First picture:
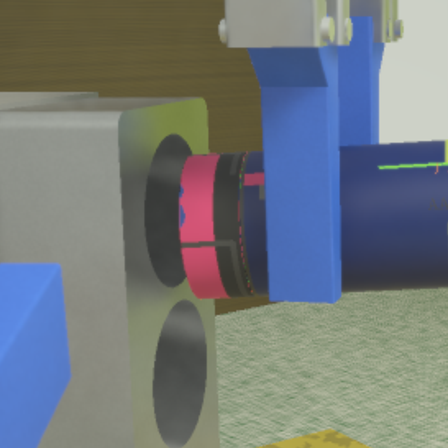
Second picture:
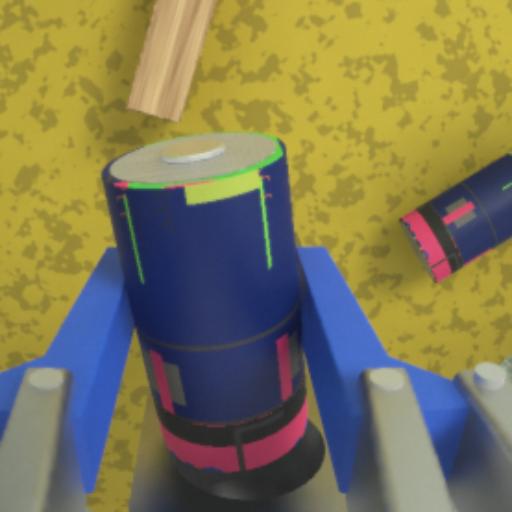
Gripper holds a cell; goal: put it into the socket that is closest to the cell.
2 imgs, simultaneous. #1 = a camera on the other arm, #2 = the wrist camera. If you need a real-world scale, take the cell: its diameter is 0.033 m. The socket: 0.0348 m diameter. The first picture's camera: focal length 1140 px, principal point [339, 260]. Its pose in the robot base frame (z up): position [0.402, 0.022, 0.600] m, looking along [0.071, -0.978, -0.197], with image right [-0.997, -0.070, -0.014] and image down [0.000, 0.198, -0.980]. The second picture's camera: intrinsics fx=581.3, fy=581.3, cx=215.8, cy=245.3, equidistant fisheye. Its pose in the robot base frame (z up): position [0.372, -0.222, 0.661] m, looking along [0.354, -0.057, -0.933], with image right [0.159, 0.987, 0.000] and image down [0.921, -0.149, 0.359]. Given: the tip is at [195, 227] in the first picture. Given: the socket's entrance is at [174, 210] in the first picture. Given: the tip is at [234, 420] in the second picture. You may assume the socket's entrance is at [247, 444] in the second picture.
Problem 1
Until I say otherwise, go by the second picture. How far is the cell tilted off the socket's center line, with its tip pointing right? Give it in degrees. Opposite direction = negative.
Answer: 8

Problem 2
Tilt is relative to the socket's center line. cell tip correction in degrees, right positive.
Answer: -8

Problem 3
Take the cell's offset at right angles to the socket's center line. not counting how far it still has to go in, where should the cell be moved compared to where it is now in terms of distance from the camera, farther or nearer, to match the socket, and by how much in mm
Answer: nearer, 3.9 mm

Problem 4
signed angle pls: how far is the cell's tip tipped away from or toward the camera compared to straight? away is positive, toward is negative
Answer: +4°

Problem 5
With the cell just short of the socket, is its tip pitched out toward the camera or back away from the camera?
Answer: Back away from the camera

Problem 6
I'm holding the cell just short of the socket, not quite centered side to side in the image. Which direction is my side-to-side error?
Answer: Leftward.

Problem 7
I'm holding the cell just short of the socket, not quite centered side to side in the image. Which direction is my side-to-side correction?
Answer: Rightward.
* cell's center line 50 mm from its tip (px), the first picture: [414, 215]
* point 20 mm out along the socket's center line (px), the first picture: [259, 212]
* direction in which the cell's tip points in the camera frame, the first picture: [-0.99, 0.05, 0.10]
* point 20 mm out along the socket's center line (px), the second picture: [250, 370]
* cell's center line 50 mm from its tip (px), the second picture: [201, 212]
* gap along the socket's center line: 3.8 mm
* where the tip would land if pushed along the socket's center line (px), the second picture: [234, 433]
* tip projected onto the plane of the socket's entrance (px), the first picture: [179, 226]

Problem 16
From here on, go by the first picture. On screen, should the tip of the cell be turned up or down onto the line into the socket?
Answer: up

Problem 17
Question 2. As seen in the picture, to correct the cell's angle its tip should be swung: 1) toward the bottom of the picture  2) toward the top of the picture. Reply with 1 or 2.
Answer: 2
